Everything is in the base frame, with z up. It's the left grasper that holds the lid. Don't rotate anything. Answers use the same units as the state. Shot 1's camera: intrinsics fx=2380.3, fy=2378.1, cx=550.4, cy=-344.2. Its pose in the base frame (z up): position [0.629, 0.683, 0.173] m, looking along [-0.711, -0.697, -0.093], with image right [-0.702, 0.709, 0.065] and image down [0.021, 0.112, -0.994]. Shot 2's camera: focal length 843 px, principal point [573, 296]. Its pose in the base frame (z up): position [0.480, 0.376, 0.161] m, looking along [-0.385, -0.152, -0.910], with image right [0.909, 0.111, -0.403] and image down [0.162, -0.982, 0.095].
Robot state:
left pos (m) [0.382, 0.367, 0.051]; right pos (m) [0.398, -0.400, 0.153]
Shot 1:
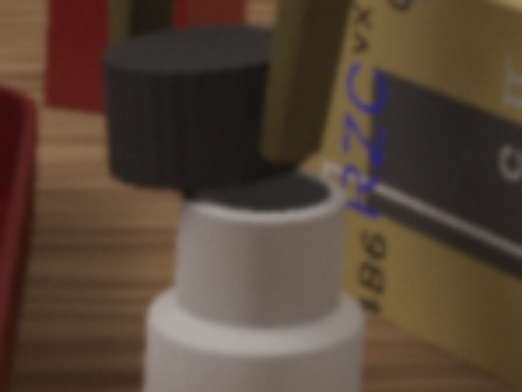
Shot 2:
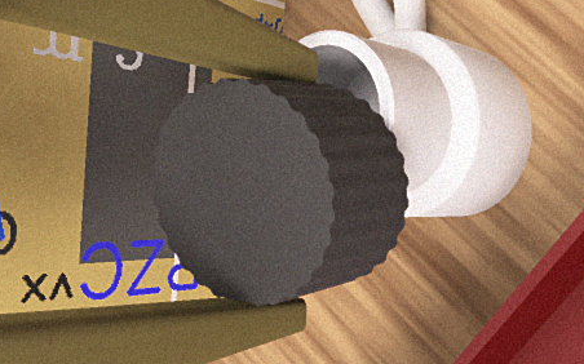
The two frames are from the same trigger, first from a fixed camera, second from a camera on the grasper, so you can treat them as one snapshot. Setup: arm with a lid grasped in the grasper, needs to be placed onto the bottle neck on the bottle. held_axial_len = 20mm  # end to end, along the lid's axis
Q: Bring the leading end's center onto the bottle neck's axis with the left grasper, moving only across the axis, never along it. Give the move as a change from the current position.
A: [-0.002, 0.012, 0.000]
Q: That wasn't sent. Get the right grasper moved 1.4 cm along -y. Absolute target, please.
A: [0.398, -0.414, 0.153]
